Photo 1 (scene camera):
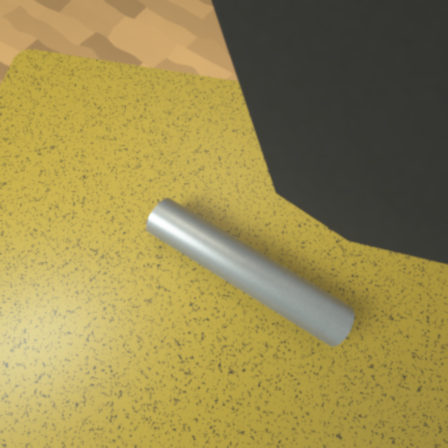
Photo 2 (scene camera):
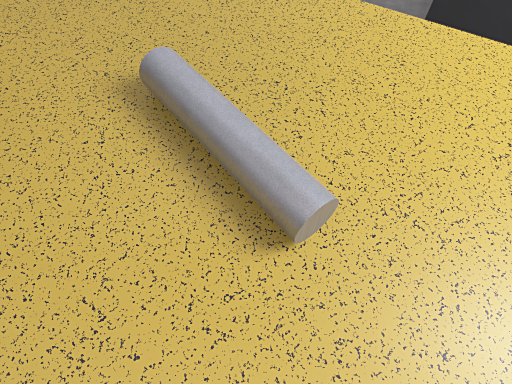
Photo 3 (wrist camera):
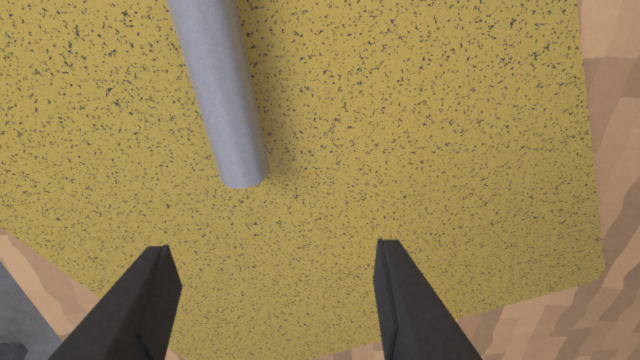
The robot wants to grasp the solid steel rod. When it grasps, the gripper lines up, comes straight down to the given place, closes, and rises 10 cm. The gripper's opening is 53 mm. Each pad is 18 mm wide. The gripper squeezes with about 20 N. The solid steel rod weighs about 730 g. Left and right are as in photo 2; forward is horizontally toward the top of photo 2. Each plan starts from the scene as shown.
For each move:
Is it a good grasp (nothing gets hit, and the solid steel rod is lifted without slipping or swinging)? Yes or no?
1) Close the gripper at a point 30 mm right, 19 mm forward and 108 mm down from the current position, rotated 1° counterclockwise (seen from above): No
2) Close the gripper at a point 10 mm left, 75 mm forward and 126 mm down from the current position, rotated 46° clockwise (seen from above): No
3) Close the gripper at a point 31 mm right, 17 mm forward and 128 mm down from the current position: Yes
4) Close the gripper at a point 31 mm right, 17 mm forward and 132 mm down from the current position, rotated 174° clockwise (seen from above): Yes
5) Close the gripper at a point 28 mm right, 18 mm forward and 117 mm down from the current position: No
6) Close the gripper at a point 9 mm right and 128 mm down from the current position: No
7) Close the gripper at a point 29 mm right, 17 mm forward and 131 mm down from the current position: Yes
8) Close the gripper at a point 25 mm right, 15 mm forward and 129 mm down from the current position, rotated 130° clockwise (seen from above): No
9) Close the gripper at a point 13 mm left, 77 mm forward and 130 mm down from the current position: No
